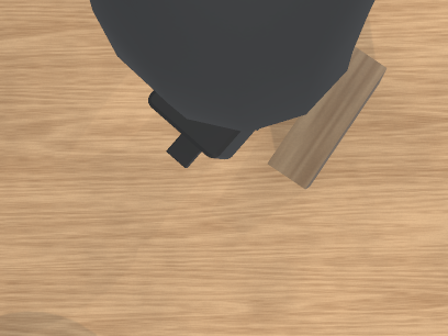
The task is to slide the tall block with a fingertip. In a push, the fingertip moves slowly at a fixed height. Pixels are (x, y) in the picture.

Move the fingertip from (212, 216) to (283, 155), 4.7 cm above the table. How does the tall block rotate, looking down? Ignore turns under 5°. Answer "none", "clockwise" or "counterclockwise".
none
